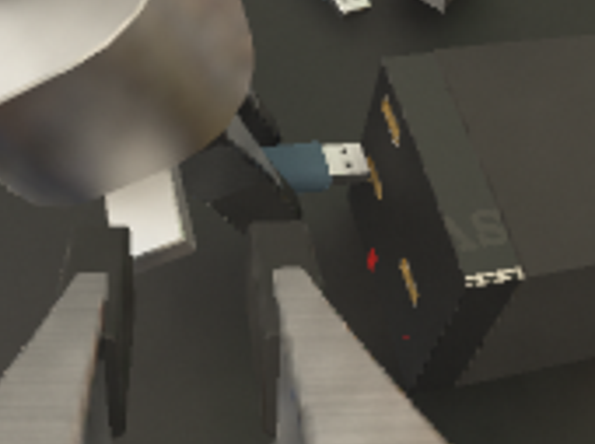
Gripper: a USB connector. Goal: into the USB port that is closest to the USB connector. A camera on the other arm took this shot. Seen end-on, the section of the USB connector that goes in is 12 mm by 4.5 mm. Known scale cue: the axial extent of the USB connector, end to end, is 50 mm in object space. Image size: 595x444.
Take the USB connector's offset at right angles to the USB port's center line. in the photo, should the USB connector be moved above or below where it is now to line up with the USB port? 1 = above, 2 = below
2
